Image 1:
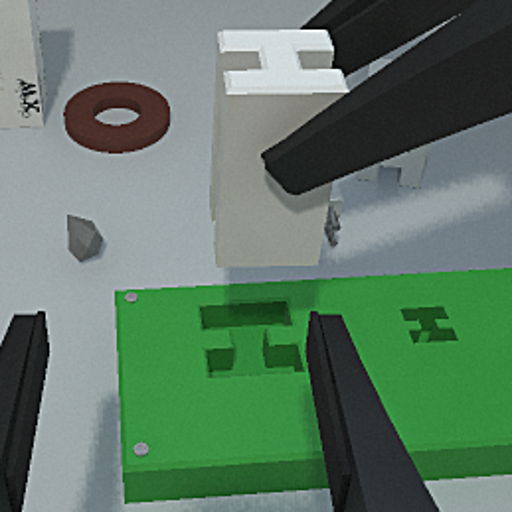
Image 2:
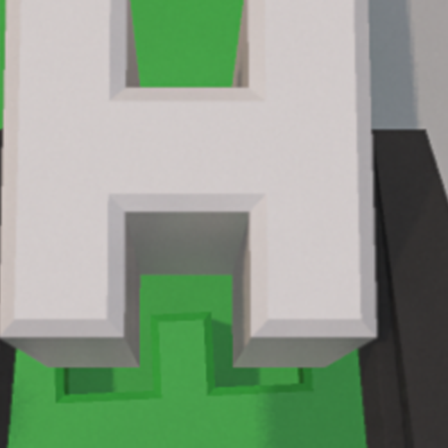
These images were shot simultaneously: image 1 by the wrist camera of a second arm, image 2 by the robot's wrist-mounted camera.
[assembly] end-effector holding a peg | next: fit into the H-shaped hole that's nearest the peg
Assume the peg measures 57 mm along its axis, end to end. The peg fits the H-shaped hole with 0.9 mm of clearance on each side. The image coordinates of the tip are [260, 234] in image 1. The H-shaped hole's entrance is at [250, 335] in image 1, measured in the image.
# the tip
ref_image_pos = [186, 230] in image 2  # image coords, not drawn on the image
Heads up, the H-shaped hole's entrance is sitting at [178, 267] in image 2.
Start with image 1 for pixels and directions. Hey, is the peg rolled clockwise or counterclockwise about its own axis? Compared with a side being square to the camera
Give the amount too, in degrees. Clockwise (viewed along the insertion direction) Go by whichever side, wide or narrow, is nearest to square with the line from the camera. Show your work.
Across its tip, its midline runs from [216, 235] to [304, 234]
Square to the camera, that would run from [216, 230] to [305, 239]
So it's rolled about 11° counterclockwise
=> counterclockwise, 11 deg

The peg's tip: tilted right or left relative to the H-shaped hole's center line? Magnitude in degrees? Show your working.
Tip at [260, 234]
50 mm back along its center line: [277, 82]
If it were straight, that would be at [277, 82]
The difference has a component of 0.0 px right
At about 4.22 px/mm, that's 0.0 / 4.22 = 0.0 mm
Its back end leans asin(0.0 / 50) = 0° that way
=> 0 deg

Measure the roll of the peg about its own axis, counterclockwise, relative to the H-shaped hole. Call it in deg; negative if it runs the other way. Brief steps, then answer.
Across its tip, its midline runs from [216, 235] to [304, 234]
Matched to the H-shaped hole, that would run from [216, 237] to [304, 232]
So it's rolled about 3° clockwise
=> -3

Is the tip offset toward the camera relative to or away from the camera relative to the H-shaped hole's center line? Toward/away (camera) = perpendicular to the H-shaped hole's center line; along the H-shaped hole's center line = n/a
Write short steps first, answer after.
Tip at [260, 234], H-shaped hole at [250, 335]
Gap along the axis ≈ 42.8 mm
Pushed straight in, it lands at [250, 333]
Its miss has a component of 2.1 px away from the camera
Scale that way ≈ 2.42 px/mm
Offset = 2.1 / 2.42 = 0.9 mm
=> away
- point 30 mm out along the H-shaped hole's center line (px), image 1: [257, 269]
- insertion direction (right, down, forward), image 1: [-0.01, 0.73, 0.68]
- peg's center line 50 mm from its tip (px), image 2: [187, 160]
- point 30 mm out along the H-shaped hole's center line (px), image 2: [177, 242]
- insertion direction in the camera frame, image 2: [0.00, 0.25, 0.97]
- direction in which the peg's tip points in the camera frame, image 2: [0.00, 0.25, 0.97]
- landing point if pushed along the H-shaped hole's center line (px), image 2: [185, 267]
